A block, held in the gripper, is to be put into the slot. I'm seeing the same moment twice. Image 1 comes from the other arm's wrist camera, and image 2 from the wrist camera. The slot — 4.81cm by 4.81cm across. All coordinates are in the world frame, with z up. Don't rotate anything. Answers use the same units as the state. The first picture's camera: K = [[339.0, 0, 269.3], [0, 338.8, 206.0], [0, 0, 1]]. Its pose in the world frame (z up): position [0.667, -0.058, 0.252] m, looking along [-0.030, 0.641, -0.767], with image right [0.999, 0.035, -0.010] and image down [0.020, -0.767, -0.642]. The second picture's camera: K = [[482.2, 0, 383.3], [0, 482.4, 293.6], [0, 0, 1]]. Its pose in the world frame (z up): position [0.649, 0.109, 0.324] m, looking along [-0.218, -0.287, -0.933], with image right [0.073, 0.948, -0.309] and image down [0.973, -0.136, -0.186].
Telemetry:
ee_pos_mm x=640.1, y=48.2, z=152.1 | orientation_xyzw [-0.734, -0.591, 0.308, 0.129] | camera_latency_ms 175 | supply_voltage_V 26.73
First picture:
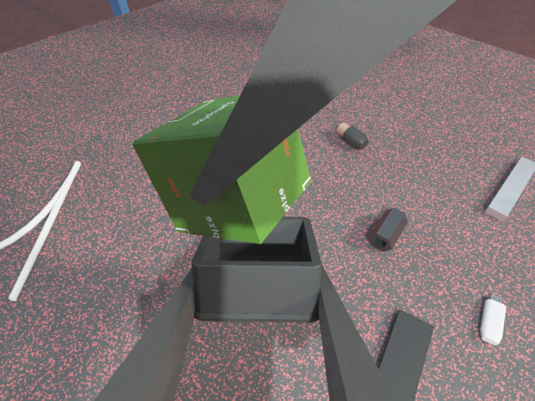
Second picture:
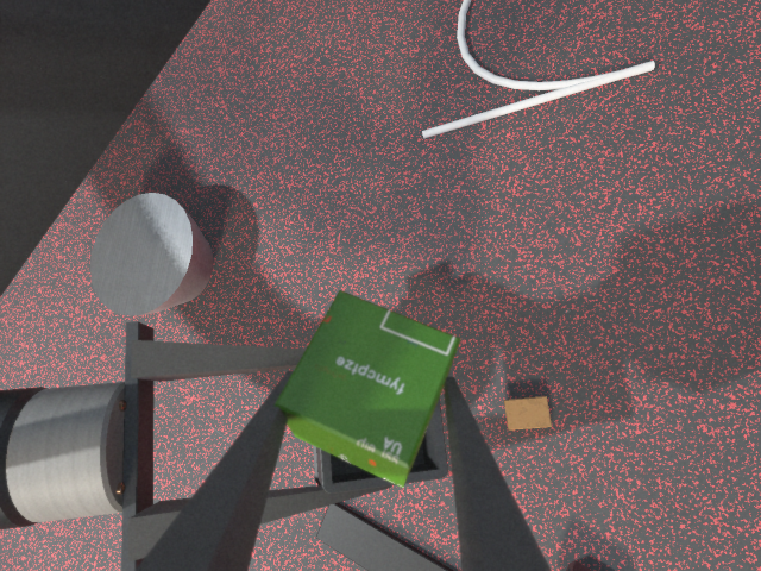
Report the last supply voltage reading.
26.73 V
